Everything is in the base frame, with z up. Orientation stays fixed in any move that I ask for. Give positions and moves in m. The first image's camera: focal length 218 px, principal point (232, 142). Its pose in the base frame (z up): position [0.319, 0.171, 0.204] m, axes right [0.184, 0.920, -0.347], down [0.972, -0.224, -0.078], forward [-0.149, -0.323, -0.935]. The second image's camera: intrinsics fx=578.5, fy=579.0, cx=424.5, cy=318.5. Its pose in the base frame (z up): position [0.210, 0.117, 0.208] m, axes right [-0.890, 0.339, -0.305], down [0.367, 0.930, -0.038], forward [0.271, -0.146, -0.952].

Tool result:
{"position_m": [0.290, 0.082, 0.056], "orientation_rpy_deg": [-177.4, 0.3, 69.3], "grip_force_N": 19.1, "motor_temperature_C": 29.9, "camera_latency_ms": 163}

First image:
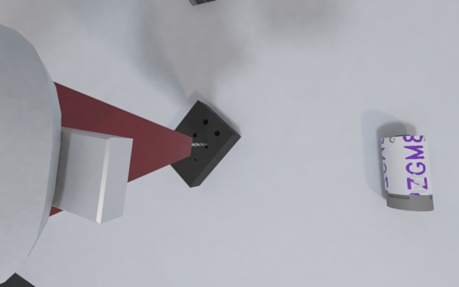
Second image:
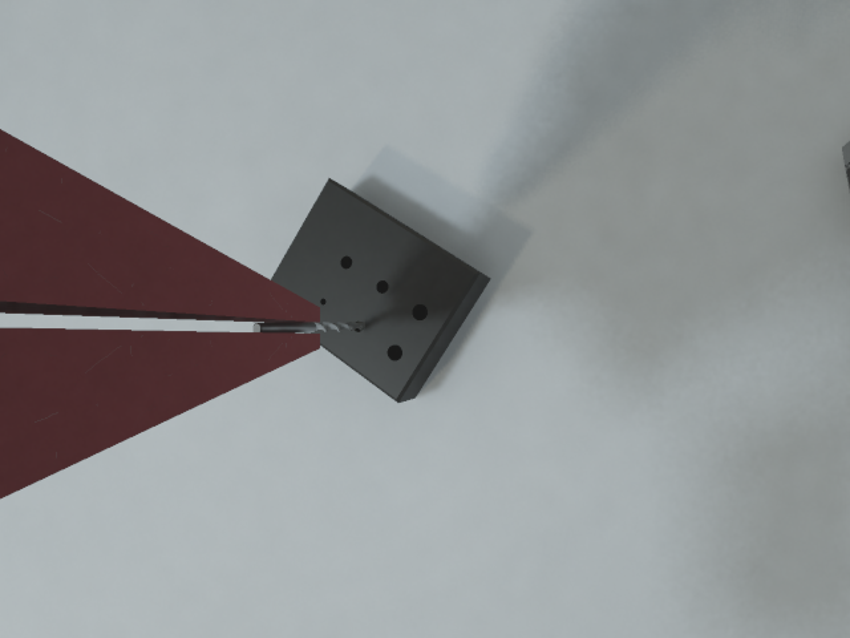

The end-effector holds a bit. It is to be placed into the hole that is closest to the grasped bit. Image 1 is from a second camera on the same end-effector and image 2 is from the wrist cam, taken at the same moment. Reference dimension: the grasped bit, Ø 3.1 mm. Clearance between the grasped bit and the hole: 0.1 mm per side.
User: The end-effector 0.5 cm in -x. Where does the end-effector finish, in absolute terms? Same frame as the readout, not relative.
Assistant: [0.285, 0.082, 0.056]
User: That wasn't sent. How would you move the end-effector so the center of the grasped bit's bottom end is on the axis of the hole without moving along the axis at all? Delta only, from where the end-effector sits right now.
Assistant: [0.002, -0.001, 0.000]
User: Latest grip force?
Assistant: 19.1 N
